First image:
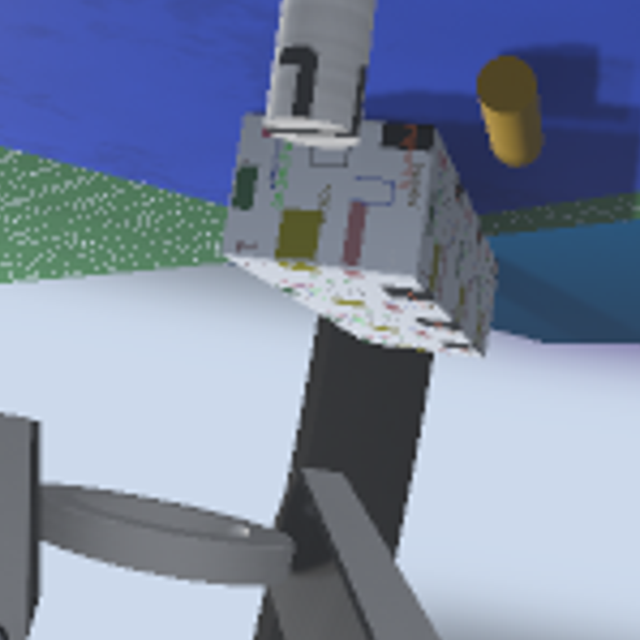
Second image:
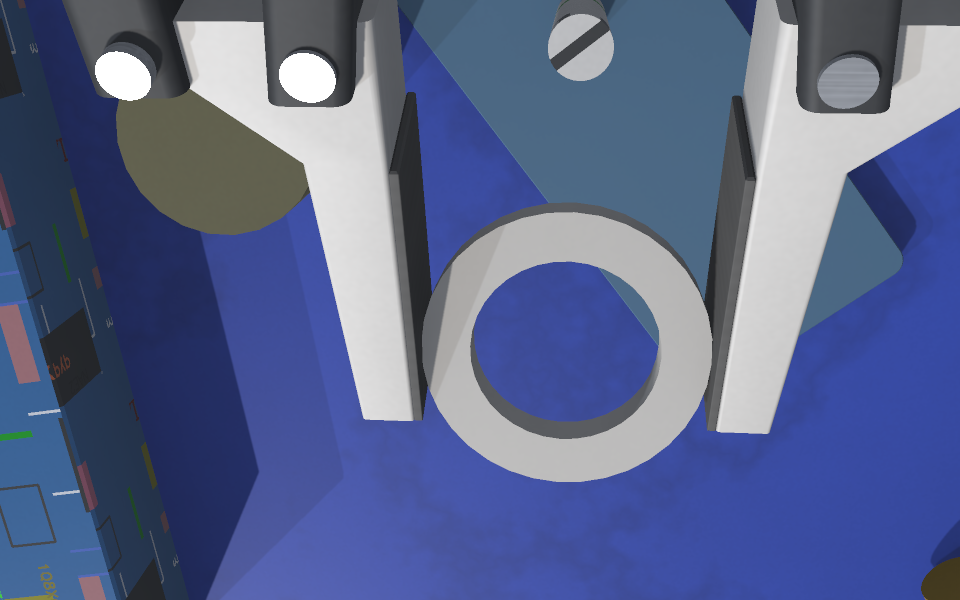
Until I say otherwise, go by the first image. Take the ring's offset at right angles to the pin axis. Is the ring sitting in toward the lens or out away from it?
out
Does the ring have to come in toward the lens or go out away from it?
in
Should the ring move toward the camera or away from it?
toward
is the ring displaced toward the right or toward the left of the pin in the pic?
toward the left
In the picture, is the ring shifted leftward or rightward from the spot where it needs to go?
It's shifted leftward.
